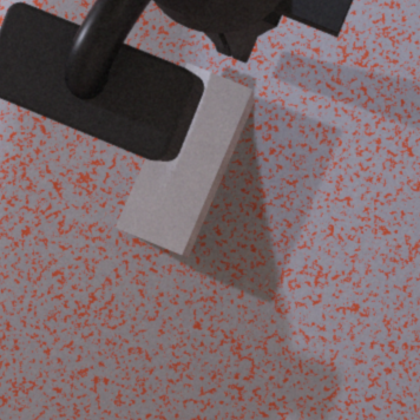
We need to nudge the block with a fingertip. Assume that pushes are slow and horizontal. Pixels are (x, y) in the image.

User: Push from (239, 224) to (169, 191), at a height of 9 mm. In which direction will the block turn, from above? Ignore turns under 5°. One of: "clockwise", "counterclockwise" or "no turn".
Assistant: clockwise
